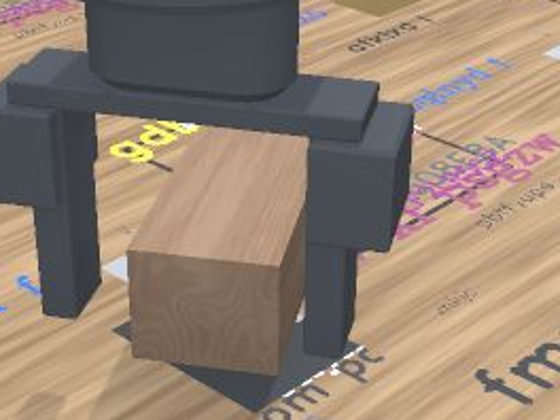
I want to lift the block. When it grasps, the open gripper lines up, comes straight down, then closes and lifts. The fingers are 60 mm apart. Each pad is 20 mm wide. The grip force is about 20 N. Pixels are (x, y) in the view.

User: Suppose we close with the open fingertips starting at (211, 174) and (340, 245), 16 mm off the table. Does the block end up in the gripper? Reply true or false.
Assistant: false
